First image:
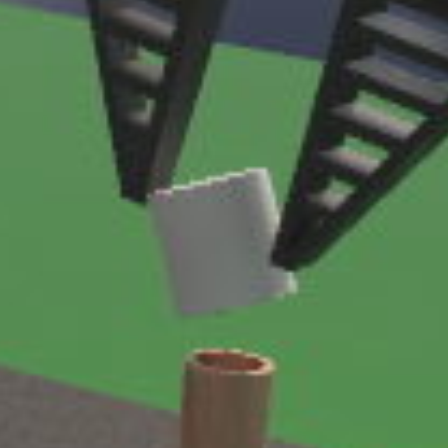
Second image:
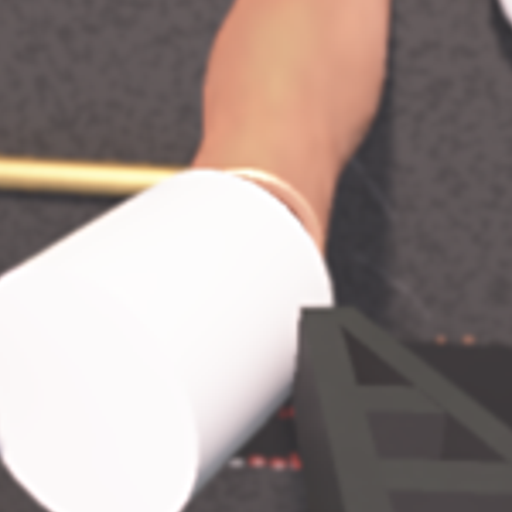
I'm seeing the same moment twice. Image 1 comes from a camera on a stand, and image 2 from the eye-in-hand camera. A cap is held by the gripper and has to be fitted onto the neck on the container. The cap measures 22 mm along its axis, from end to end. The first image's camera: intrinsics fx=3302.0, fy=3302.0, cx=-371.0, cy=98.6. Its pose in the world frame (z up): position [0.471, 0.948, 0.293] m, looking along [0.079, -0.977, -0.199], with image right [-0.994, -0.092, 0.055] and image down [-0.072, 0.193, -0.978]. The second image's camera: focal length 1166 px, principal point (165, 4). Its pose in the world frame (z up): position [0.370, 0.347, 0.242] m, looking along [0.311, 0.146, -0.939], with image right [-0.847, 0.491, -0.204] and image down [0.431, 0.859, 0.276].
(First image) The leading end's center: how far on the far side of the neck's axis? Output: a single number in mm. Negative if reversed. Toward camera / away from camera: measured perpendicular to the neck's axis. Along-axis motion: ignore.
1
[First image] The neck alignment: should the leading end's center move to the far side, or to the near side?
Near side
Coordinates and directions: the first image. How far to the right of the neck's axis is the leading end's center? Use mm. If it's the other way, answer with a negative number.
0
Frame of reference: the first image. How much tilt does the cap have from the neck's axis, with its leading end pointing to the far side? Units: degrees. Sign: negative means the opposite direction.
-11
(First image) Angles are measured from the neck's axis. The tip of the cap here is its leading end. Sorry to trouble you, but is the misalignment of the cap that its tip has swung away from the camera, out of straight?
No
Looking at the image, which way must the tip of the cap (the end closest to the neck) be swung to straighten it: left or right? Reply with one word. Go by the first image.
left
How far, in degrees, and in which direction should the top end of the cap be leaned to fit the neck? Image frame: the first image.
19° to the right
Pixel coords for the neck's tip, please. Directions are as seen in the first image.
(229, 361)
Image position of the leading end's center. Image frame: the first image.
(236, 304)
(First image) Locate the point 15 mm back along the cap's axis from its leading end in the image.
(216, 220)
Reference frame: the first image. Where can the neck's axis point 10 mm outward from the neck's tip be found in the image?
(235, 305)
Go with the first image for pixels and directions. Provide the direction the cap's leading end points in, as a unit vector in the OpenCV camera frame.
[0.23, 0.97, -0.04]
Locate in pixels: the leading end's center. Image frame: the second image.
(225, 283)
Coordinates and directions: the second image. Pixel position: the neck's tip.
(244, 243)
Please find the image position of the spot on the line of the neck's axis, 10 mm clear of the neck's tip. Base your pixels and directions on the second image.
(228, 296)
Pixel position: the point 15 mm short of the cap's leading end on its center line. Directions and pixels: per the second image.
(129, 359)
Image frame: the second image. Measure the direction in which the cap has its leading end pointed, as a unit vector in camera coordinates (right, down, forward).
[0.55, -0.21, 0.81]
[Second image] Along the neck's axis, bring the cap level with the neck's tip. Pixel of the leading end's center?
(241, 232)
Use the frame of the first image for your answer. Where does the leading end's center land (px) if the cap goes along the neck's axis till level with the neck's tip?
(231, 359)
